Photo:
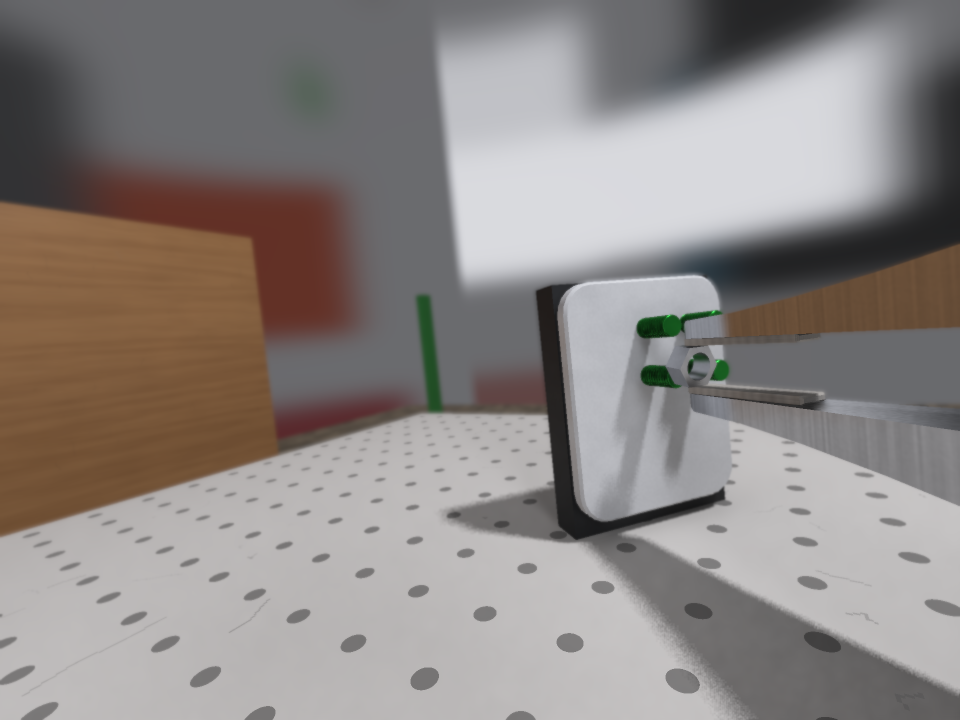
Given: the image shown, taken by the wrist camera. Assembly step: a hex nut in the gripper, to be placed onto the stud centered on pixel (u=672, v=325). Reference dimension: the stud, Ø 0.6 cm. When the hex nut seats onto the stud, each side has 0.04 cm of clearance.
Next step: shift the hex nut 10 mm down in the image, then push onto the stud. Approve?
Not yet. That move goes the wrong way. Swing the hex nut's back end 7.1 degrees up in the image, pivoting on its leading end. Shift the hex nut 10 mm up in the image. Then guide it straight on.
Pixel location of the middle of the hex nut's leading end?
(682, 363)
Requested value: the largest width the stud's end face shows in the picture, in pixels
22 px
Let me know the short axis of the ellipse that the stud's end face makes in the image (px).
18 px
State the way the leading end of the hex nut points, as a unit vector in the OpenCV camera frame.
[-0.30, -0.13, 0.94]
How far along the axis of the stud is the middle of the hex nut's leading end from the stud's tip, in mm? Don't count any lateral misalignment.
3 mm
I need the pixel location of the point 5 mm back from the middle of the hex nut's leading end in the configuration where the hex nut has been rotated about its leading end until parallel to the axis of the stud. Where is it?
(698, 364)
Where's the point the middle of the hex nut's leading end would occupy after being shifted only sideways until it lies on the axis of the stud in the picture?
(681, 324)
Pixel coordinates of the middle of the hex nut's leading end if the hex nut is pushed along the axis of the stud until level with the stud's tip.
(673, 363)
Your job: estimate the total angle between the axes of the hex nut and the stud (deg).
7.1 degrees
